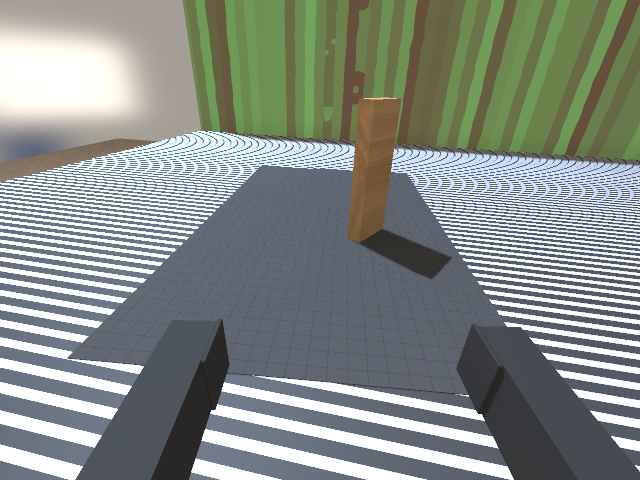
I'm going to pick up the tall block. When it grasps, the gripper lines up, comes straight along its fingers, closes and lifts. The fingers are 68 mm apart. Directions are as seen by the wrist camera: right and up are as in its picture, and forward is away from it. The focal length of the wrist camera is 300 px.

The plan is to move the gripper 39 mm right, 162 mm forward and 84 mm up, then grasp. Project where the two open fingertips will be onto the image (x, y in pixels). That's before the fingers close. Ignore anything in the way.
(335, 173) and (417, 176)

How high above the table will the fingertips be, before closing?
55 mm

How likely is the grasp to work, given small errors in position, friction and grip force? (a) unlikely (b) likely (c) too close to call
b

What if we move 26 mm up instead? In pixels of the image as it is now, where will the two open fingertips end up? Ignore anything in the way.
(226, 252) and (463, 258)

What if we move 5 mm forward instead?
(231, 336) and (455, 340)

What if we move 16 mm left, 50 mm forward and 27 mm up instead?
(225, 245) and (376, 249)

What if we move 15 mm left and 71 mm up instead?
(175, 90) and (412, 99)

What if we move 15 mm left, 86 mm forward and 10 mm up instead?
(247, 273) and (366, 276)

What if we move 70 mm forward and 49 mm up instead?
(268, 202) and (399, 205)

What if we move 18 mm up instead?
(226, 279) and (463, 284)
